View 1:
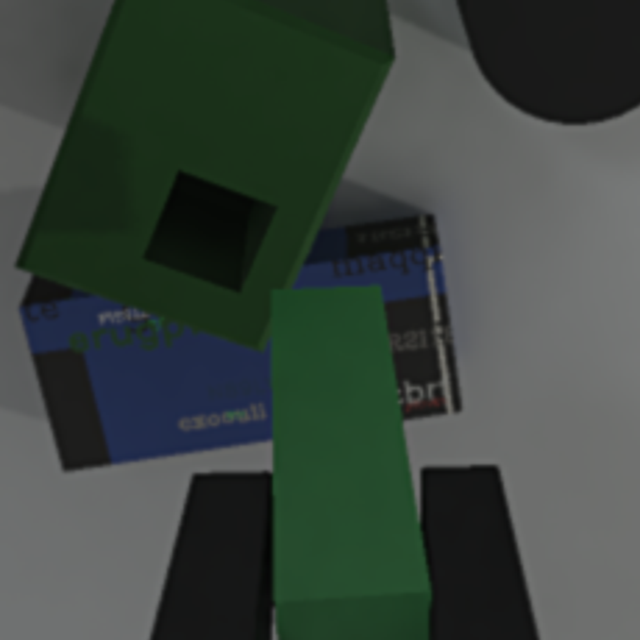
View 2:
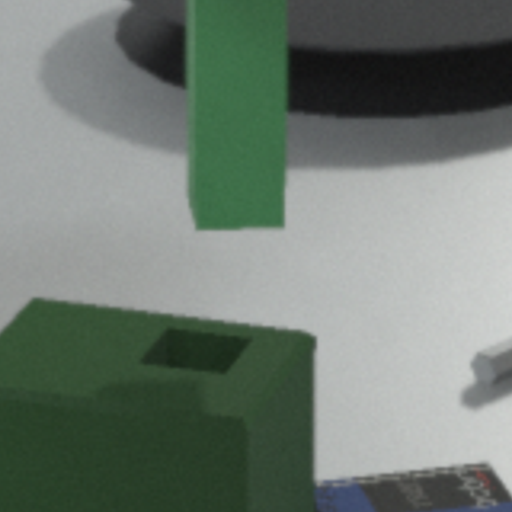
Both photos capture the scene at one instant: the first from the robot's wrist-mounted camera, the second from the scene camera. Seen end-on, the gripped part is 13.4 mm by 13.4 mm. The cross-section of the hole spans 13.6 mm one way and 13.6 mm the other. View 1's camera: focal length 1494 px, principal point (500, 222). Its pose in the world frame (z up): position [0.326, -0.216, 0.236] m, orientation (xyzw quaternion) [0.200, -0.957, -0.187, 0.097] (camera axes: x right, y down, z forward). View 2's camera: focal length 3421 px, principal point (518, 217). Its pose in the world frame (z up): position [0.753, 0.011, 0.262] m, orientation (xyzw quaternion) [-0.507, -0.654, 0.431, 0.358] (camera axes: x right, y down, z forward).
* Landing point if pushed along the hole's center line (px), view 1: (326, 282)

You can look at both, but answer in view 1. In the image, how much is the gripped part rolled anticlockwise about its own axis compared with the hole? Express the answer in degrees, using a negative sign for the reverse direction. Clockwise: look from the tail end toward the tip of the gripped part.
24
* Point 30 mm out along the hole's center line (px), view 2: (195, 162)
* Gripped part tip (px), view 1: (326, 336)
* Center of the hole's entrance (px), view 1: (209, 232)
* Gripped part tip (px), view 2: (236, 214)

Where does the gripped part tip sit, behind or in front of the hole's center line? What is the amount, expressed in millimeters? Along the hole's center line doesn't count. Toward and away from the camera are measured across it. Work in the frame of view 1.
Behind, 6 mm

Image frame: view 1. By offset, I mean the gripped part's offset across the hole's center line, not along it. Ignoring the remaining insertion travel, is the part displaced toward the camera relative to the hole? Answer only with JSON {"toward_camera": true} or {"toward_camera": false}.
{"toward_camera": false}
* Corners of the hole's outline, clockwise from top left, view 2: (167, 327), (253, 338), (225, 374), (137, 363)
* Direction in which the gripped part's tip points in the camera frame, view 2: [-0.03, 0.94, 0.34]
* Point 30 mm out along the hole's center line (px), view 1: (192, 339)
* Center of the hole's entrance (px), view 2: (195, 350)

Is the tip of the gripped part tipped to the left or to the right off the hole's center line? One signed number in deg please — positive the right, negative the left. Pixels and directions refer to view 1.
-2

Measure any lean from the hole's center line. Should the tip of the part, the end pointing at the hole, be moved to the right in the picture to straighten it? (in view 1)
Yes
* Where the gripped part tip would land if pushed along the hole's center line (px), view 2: (236, 308)
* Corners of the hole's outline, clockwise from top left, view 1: (178, 169), (278, 206), (240, 293), (142, 258)
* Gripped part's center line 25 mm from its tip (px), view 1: (335, 442)
